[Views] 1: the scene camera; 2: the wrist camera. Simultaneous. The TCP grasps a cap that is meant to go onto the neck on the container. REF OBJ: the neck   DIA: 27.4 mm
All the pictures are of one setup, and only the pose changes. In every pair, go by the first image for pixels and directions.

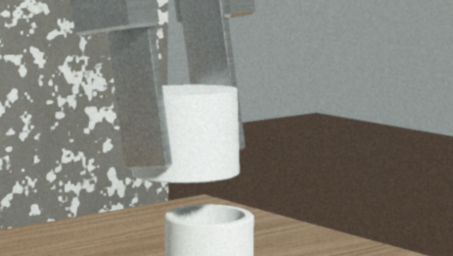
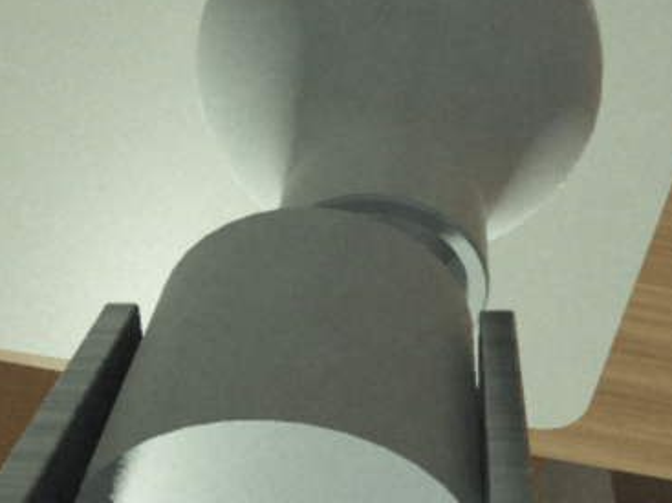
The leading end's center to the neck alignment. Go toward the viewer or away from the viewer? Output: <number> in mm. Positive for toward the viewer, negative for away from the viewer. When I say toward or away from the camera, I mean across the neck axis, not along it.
-0.7
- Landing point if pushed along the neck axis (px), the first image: (185, 214)

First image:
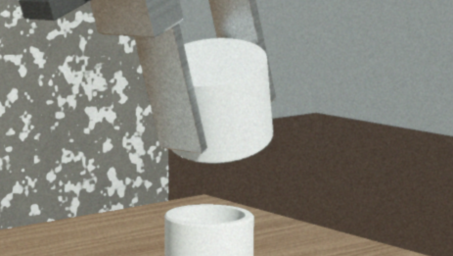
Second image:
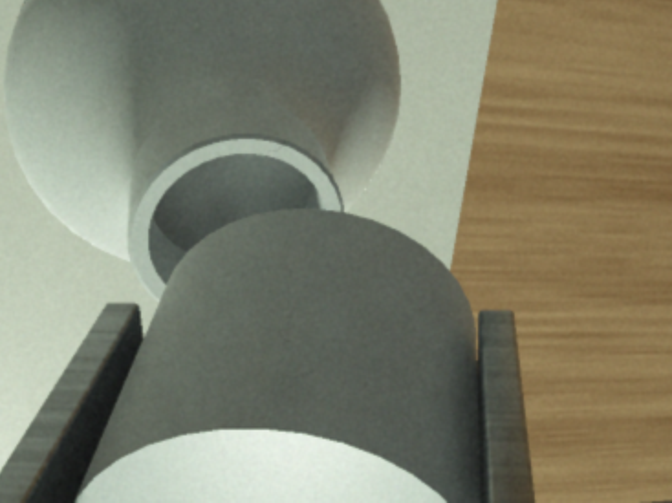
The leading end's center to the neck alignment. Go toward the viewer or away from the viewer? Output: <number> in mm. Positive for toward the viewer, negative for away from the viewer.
4.9
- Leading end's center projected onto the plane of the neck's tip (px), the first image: (219, 210)

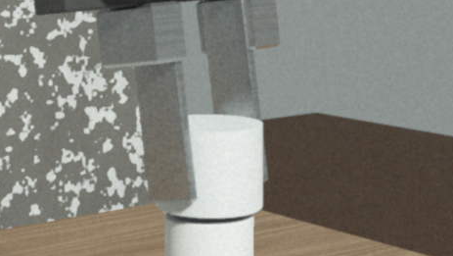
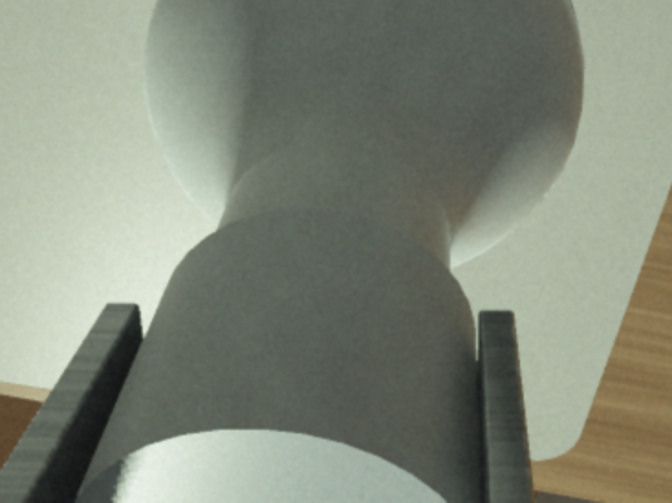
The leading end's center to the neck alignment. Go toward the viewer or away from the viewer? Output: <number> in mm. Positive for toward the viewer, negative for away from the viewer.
0.0
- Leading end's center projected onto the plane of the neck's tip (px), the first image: (209, 214)

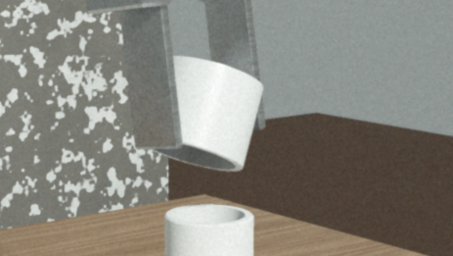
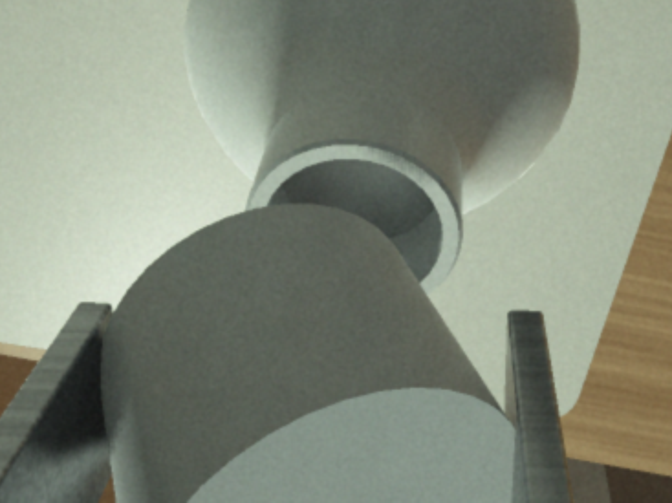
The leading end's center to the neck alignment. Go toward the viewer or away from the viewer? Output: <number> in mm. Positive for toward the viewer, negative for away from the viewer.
-4.5
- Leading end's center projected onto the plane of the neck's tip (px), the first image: (190, 217)

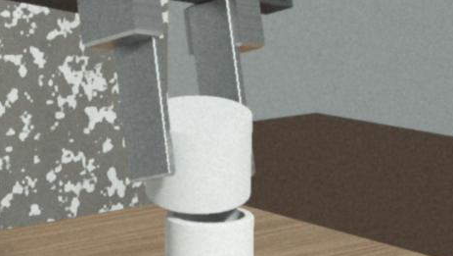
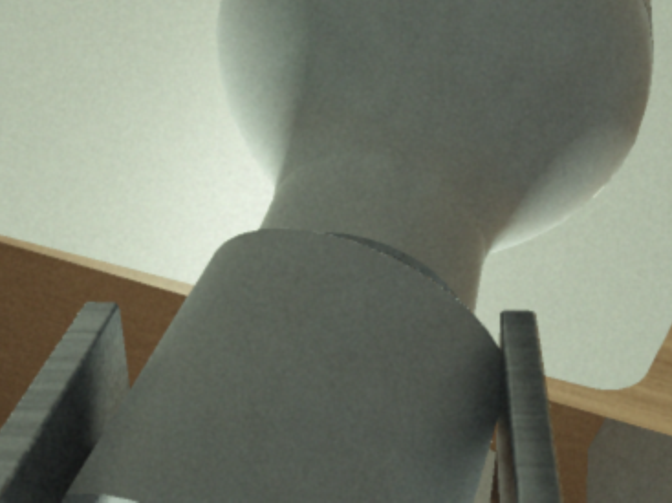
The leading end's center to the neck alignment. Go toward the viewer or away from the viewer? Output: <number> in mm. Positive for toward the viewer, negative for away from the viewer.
5.8
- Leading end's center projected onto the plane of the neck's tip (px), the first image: (197, 209)

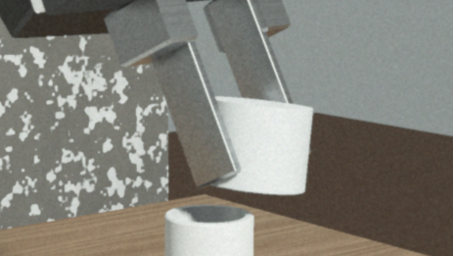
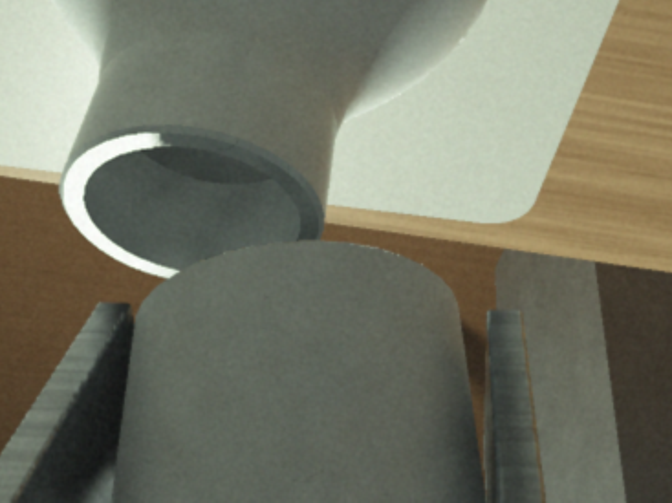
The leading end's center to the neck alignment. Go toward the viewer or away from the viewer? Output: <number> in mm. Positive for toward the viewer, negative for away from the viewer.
4.5
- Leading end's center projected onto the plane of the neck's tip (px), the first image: (251, 211)
